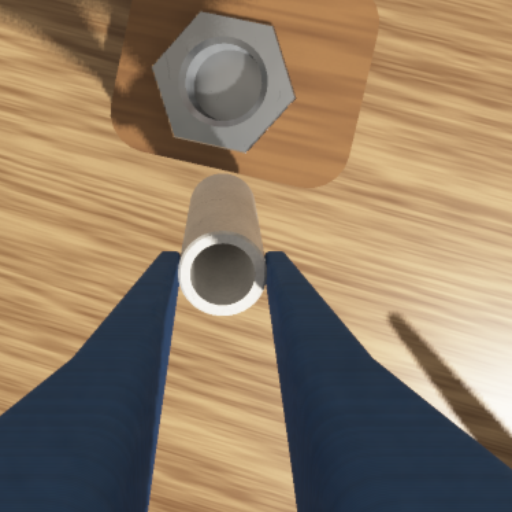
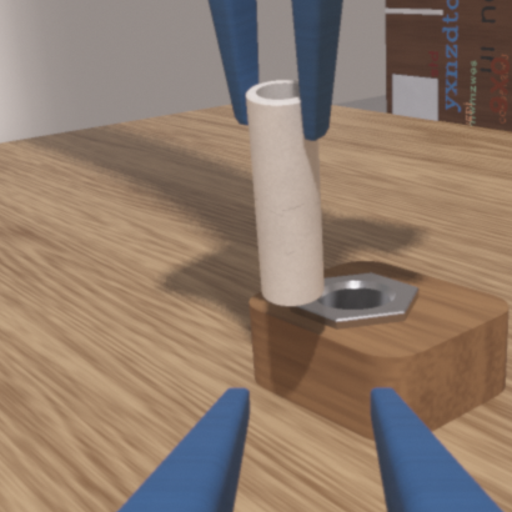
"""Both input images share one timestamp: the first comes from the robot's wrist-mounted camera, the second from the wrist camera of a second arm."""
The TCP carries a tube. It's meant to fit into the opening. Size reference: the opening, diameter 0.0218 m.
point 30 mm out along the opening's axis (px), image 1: (209, 73)
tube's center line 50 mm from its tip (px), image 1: (222, 263)
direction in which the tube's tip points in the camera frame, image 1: [0.00, -0.21, 0.98]
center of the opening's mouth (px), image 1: (222, 81)
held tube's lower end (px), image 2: (292, 289)
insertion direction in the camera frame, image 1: [0.11, -0.07, 0.99]
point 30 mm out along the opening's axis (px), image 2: (352, 201)
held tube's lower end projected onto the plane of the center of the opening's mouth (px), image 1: (227, 201)
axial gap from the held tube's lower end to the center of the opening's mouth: 13.3 mm
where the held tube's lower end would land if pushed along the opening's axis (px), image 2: (295, 332)
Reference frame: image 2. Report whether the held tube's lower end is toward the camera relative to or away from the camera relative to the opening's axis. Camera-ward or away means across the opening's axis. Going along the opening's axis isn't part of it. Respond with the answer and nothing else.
toward
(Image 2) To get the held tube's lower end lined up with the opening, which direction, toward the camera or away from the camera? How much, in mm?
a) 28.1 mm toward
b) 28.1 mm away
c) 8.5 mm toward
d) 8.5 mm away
b
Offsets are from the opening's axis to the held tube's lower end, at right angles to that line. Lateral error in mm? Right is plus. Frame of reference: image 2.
-18.3 mm
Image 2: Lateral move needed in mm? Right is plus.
18.3 mm
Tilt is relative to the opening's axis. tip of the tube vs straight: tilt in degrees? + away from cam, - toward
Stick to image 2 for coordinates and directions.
+10°
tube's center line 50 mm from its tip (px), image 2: (282, 117)
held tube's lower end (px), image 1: (222, 205)
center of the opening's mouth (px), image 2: (355, 294)
